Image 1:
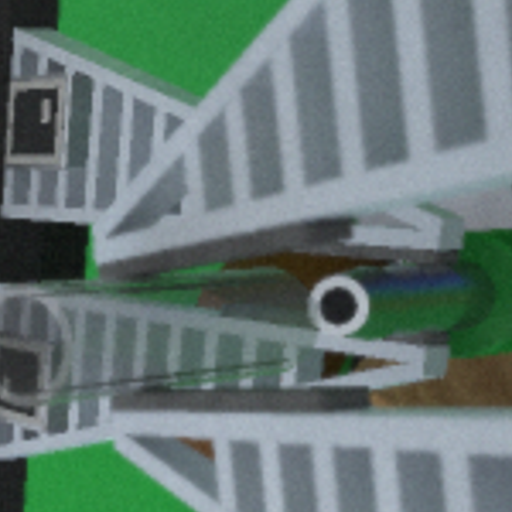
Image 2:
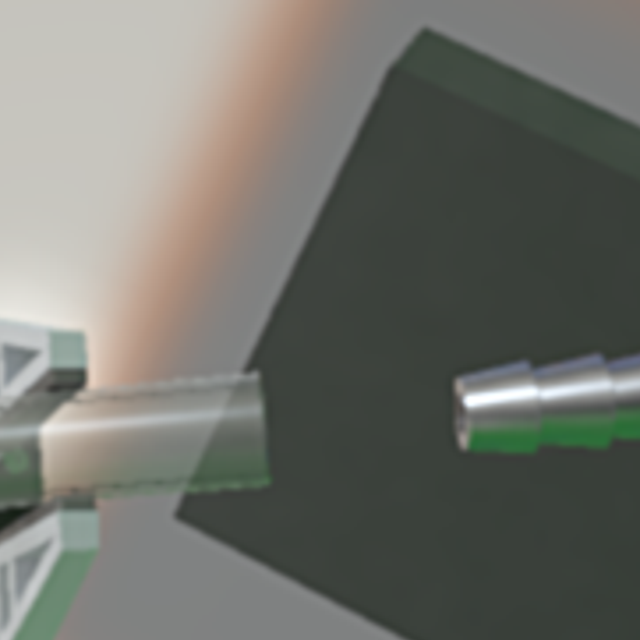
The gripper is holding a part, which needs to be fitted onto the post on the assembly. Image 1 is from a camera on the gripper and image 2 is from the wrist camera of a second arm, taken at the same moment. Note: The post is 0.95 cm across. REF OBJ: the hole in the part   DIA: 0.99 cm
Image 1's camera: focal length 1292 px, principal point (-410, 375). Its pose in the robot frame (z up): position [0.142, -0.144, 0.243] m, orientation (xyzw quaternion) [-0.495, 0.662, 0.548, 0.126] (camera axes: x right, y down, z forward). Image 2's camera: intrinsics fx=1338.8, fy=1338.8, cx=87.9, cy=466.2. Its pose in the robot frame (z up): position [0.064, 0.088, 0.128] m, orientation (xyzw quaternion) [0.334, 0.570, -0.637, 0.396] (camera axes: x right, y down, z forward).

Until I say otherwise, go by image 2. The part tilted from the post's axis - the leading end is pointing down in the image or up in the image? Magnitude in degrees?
0°
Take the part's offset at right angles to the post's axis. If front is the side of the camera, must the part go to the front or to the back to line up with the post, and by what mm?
To the front, 3.4 mm.
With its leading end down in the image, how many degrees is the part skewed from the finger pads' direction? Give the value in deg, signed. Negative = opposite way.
0
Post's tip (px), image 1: (338, 306)
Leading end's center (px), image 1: (268, 321)
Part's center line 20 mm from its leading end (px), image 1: (154, 332)
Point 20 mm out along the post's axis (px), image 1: (241, 315)
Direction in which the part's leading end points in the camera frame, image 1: [0.86, -0.08, 0.50]
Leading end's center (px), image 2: (264, 428)
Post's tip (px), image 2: (461, 413)
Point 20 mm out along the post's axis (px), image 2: (268, 431)
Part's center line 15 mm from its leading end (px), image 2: (127, 441)
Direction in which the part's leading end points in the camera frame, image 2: [0.99, -0.08, -0.11]
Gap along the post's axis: 20.3 mm
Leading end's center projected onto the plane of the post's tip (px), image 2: (456, 411)
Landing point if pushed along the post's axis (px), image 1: (365, 311)
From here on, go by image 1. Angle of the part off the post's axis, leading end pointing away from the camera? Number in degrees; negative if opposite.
-1
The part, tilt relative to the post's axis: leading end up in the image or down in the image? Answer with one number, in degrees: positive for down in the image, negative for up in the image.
0
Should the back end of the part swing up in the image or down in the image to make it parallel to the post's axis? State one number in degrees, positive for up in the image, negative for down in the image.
0
